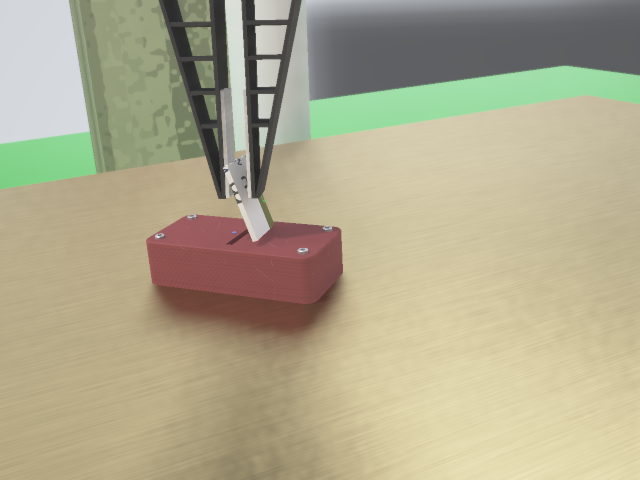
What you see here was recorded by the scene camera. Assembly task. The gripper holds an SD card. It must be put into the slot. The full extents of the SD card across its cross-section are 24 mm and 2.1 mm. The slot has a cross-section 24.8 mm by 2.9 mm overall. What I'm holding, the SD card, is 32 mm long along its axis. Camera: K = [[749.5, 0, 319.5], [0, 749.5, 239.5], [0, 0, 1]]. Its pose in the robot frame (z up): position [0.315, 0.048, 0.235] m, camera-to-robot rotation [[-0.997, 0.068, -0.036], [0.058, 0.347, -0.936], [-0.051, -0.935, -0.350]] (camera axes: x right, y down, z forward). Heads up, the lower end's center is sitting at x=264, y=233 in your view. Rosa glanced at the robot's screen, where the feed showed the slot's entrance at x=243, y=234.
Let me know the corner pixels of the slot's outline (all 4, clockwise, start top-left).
x=225, y=244, x=253, y=224, x=259, y=224, x=232, y=244
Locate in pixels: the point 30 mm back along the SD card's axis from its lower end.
x=236, y=165
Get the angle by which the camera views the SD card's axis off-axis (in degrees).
80.7 deg
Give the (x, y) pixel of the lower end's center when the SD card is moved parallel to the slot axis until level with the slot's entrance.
x=264, y=236
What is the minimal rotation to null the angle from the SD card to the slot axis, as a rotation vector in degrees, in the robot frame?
[-9, -17, 0]
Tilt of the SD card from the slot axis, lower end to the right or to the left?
right
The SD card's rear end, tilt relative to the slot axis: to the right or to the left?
left
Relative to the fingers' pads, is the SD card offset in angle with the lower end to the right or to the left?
right
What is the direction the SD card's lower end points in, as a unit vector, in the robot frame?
[-0.30, 0.15, -0.94]
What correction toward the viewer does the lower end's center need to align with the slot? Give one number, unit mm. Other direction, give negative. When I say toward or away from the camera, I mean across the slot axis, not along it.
-4.7
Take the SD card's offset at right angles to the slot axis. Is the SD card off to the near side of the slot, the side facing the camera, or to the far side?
near
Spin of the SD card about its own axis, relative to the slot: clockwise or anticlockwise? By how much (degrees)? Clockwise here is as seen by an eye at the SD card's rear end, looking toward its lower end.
anticlockwise, 10.3 deg
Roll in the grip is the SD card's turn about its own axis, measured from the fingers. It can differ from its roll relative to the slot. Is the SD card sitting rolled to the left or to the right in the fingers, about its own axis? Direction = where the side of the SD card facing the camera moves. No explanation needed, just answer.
left
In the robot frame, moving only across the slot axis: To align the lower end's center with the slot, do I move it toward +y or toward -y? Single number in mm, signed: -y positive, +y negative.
4.2
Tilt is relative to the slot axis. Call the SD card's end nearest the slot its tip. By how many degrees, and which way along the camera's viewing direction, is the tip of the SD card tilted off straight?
10.2° toward the camera
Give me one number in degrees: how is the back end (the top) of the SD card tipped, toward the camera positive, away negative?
-10.2°
